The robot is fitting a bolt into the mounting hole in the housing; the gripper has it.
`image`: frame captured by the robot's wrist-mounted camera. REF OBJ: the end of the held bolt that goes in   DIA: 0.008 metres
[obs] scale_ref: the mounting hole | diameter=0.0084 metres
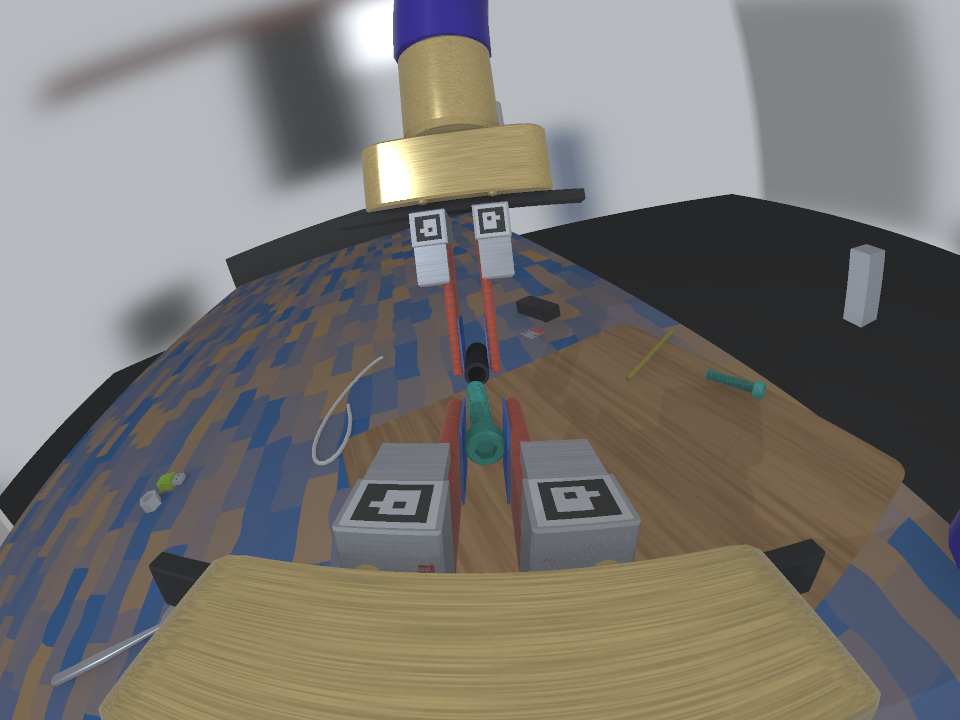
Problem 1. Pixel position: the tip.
(475, 389)
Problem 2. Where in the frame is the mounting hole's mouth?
(476, 374)
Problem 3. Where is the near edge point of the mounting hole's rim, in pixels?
(477, 366)
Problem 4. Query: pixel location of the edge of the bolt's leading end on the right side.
(485, 389)
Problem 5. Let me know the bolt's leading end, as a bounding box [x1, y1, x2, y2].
[466, 380, 485, 397]
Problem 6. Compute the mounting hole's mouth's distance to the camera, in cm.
19.8 cm
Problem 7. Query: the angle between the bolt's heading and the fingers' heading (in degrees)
8
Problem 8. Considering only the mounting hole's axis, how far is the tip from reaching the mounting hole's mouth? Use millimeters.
27 mm
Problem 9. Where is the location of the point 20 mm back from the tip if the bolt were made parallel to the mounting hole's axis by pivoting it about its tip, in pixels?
(475, 411)
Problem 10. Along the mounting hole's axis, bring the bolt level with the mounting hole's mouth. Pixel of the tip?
(476, 366)
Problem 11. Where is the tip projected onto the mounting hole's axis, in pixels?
(476, 398)
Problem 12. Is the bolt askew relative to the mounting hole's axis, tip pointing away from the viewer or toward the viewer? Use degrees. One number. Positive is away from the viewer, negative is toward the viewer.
0
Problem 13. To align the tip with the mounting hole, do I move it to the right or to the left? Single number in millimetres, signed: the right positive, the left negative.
0
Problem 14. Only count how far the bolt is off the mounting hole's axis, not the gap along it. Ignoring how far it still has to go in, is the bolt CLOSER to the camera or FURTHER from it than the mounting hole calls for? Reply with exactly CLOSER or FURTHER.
CLOSER
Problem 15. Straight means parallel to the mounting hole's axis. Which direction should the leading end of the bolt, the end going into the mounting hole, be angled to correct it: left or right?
right
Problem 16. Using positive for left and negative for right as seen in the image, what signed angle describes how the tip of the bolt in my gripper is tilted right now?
4°
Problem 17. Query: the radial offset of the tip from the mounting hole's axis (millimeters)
4
